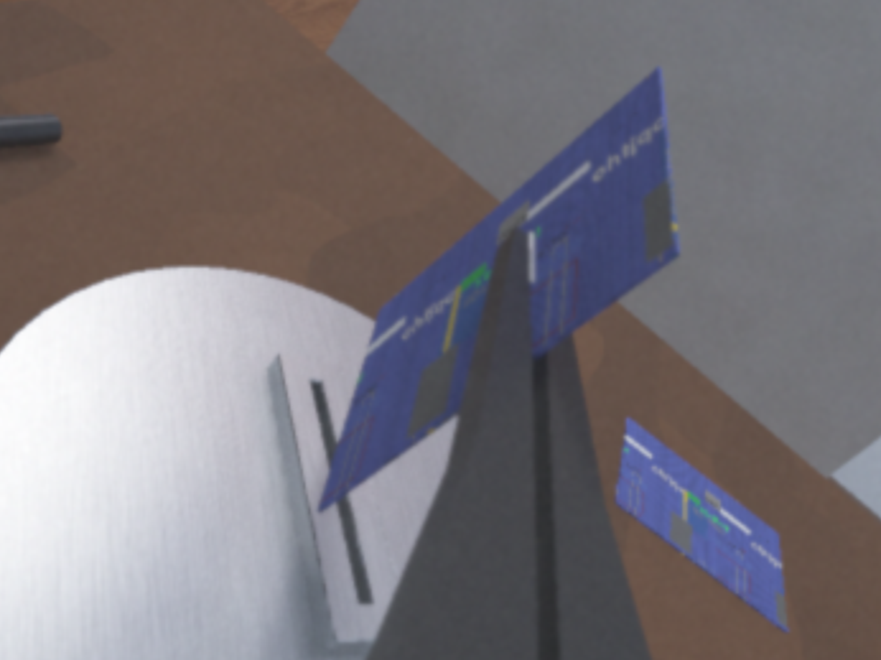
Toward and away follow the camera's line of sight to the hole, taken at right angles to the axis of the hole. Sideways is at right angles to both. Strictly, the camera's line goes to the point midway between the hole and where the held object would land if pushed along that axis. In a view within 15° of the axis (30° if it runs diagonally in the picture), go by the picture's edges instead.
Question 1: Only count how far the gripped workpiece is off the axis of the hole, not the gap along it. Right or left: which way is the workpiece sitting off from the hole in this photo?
left

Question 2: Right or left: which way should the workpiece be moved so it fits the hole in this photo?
right

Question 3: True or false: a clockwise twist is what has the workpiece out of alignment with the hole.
True

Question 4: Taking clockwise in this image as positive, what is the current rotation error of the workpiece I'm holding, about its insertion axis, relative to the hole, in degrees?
+24.5°

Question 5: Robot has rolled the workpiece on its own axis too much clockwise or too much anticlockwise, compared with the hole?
clockwise

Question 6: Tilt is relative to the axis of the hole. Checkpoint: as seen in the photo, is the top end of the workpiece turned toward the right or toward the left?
right

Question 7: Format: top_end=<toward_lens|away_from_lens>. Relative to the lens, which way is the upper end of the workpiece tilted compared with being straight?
top_end=toward_lens

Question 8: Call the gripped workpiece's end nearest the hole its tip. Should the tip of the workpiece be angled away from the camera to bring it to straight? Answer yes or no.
no

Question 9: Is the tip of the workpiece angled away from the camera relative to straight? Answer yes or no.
yes

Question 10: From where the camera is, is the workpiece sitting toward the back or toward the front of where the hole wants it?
front

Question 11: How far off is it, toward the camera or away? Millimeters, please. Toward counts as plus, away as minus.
+4 mm
